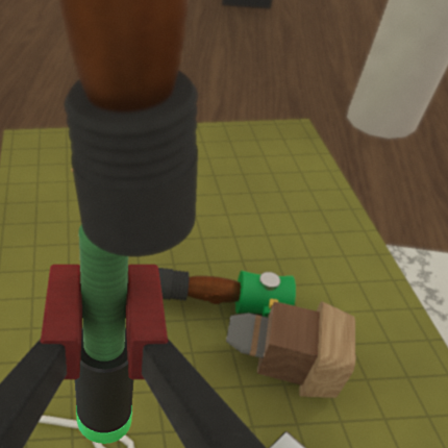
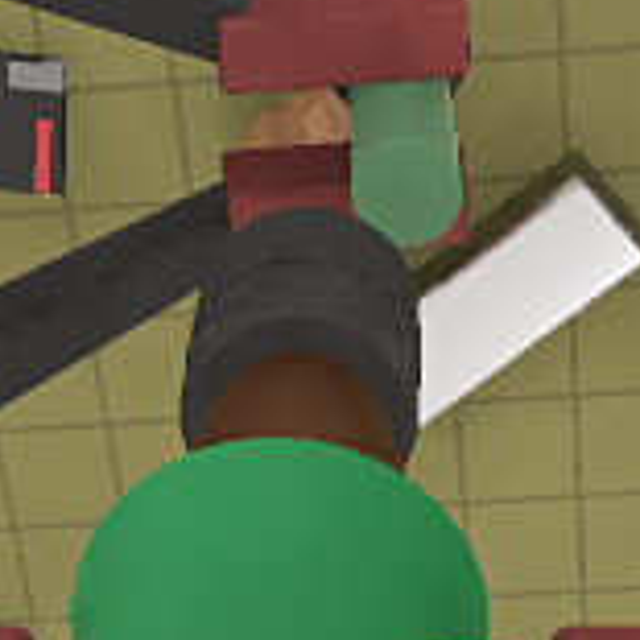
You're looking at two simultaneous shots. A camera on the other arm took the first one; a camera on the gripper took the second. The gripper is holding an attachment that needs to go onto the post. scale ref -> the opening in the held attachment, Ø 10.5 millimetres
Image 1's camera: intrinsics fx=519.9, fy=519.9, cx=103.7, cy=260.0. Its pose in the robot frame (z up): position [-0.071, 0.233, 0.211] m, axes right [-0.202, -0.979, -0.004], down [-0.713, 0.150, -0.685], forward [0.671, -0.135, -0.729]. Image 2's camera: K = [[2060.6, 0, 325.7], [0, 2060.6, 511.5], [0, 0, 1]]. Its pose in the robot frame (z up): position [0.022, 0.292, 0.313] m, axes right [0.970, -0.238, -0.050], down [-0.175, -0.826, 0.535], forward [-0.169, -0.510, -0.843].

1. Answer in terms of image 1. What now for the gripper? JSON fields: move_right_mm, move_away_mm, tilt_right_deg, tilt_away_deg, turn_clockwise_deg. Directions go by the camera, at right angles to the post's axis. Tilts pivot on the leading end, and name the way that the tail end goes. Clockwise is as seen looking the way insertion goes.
{"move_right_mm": -6.2, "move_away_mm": 8.9, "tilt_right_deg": 5, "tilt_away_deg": 2, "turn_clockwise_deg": 0}
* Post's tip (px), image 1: [104, 231]
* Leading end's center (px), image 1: [138, 217]
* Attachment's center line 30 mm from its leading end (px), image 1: [126, 43]
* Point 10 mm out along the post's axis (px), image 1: [104, 190]
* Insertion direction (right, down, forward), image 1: [0.00, 0.72, 0.69]
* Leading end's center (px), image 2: [308, 310]
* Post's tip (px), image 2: [407, 195]
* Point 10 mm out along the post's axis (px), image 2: [411, 242]
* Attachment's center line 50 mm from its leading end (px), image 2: [283, 588]
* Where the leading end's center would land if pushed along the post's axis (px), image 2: [309, 257]
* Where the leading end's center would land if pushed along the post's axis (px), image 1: [135, 263]
